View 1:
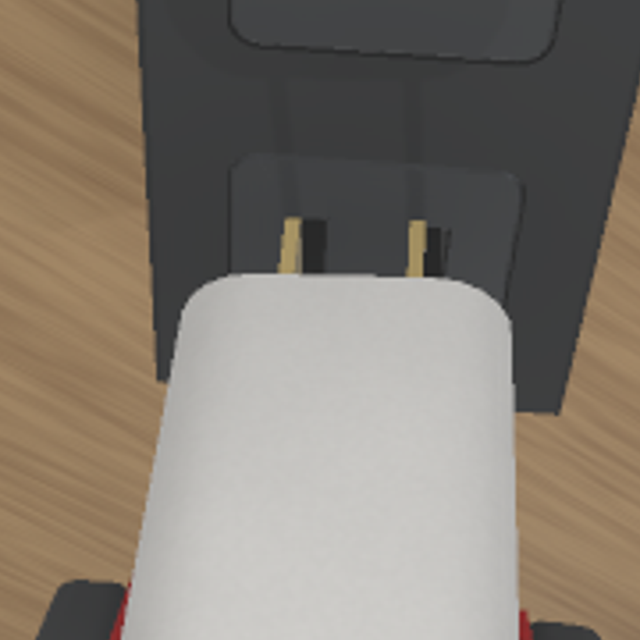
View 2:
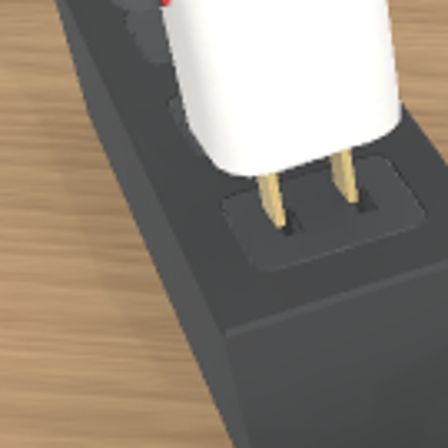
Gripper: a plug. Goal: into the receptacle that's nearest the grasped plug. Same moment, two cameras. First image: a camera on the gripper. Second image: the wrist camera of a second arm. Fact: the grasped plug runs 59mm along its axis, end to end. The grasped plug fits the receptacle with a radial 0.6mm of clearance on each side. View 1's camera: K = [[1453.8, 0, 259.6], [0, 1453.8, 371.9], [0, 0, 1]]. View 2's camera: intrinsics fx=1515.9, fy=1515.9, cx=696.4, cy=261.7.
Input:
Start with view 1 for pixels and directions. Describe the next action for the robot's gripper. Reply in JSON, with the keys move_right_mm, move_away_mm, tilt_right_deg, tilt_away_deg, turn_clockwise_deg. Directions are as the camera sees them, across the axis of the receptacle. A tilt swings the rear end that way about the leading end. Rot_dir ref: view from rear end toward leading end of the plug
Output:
{"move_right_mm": 1.6, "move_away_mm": 1.9, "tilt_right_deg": 0, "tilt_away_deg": -2, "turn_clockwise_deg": 4}
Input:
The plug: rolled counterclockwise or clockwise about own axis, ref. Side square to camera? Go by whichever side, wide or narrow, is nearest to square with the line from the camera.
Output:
Counterclockwise
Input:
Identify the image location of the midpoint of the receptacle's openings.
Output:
(369, 253)
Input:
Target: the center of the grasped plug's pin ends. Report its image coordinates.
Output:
(355, 240)
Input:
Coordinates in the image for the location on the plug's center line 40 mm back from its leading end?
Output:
(330, 557)
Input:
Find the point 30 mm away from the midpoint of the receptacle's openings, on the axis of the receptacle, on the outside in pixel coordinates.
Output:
(354, 471)
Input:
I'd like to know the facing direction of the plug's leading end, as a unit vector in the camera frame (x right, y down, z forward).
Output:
[0.10, -0.74, 0.67]
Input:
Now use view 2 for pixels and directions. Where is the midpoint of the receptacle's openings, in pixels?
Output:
(324, 209)
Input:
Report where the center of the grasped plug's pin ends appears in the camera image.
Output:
(311, 205)
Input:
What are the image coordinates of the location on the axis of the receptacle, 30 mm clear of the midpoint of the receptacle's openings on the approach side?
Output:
(295, 55)
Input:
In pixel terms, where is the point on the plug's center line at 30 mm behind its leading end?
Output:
(283, 53)
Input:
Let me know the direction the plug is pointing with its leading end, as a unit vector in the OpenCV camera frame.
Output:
[-0.02, 0.76, 0.65]
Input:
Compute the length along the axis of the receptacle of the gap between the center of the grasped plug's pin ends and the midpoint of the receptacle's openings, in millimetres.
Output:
0.2 mm
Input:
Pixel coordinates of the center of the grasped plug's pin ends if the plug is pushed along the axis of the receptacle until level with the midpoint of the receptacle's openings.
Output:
(311, 206)
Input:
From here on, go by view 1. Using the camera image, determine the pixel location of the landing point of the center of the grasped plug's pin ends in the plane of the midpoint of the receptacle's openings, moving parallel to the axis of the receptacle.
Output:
(355, 238)
